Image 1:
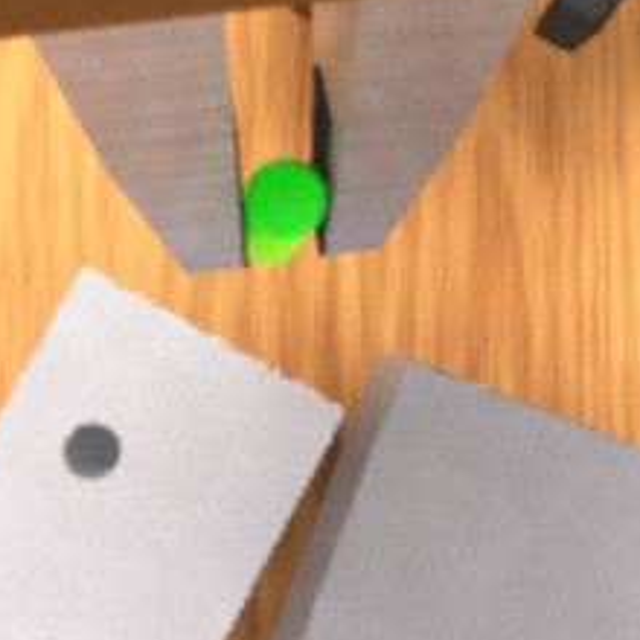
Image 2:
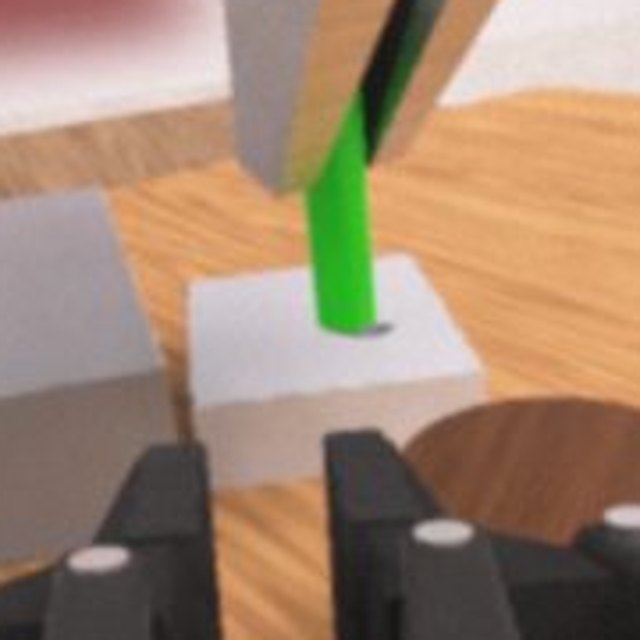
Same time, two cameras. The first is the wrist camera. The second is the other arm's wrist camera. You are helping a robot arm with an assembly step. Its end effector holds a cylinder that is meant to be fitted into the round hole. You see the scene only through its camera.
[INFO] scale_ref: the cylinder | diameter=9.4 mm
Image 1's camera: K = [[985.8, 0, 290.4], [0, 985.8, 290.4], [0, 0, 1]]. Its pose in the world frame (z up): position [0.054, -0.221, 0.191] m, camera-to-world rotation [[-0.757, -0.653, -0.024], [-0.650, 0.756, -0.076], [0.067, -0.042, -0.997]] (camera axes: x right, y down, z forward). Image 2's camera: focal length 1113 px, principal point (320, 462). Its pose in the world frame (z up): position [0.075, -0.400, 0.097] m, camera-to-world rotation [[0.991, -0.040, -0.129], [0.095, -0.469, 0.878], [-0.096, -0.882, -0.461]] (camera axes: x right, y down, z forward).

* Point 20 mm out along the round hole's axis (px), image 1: (74, 467)
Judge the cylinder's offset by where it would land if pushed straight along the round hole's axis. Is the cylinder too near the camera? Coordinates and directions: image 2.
Yes
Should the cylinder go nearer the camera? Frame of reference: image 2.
No
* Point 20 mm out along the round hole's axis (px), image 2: (360, 230)
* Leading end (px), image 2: (347, 324)
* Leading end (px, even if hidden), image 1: (268, 235)
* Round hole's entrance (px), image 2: (368, 327)
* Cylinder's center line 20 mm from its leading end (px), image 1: (275, 221)
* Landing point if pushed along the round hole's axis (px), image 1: (264, 245)
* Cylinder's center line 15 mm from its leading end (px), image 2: (338, 230)
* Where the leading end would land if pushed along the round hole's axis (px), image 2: (356, 431)
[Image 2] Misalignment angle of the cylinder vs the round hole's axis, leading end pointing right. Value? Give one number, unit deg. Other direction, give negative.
0
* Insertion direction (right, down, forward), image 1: [-0.07, 0.04, 1.00]
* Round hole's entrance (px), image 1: (91, 452)
